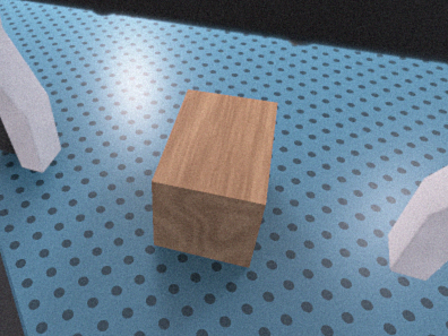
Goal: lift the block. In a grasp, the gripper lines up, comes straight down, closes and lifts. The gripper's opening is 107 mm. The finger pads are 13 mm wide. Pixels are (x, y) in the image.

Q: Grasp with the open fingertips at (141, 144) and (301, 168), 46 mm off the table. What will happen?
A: It's held firmly, and lifts cleanly.
